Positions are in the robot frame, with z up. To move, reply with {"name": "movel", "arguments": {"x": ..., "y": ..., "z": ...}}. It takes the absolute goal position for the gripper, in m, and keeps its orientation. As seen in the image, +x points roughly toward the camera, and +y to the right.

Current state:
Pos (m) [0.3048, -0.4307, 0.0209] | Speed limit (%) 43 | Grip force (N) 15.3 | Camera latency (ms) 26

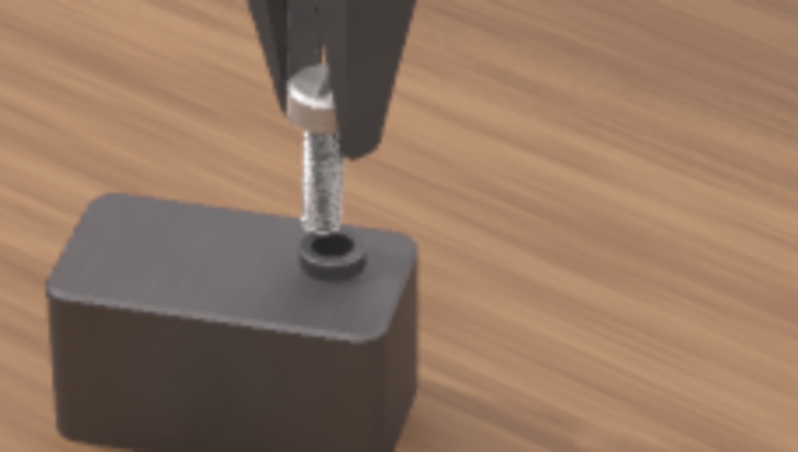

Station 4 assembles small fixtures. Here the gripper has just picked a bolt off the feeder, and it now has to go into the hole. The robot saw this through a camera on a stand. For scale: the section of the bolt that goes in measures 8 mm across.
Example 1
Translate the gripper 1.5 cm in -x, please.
{"name": "movel", "arguments": {"x": 0.2898, "y": -0.4307, "z": 0.0209}}

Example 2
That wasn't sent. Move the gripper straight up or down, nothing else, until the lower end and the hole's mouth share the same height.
{"name": "movel", "arguments": {"x": 0.3048, "y": -0.4307, "z": 0.0194}}

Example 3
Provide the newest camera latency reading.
26 ms
